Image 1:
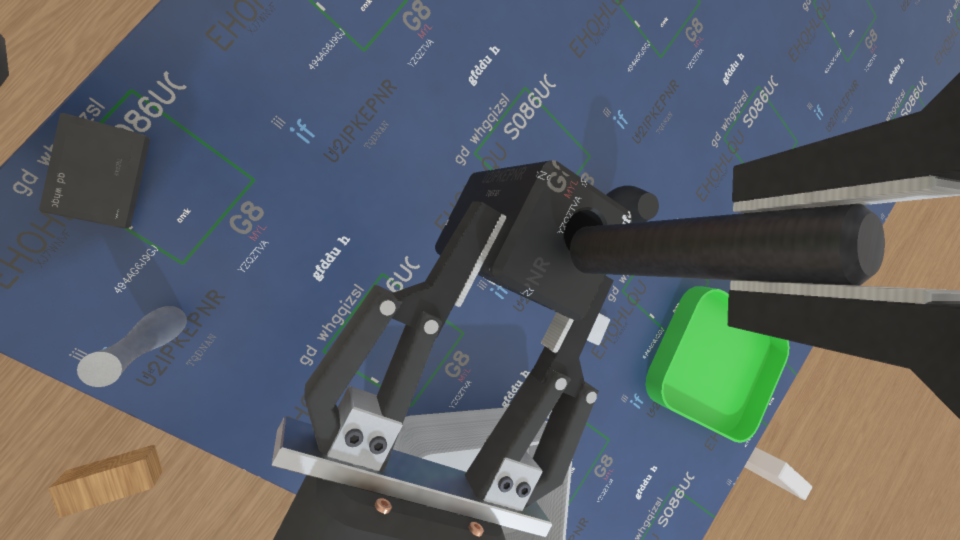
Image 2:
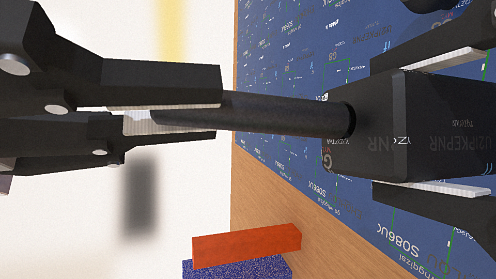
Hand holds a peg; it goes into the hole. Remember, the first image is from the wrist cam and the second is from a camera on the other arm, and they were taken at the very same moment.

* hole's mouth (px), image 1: (586, 233)
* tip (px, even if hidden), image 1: (584, 250)
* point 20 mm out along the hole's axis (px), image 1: (626, 239)
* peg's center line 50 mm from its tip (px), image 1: (745, 247)
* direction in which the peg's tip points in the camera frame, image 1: [-0.49, -0.03, 0.87]
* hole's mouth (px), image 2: (340, 121)
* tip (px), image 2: (342, 121)
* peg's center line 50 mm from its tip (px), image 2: (216, 109)
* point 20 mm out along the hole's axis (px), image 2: (300, 120)
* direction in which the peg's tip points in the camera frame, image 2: [0.98, 0.08, 0.18]
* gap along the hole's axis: 0.0044 m
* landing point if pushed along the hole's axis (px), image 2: (350, 122)
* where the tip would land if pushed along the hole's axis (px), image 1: (576, 248)

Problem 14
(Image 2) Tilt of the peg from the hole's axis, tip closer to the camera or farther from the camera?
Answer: closer

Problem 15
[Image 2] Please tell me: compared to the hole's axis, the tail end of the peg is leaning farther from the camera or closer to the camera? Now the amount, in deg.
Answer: farther, 10.6°

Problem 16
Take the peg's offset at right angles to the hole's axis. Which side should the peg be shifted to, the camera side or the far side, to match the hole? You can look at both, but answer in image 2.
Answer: The far side, 5.8 mm.

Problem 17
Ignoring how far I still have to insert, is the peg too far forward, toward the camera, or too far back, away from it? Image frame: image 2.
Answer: It's too far forward.
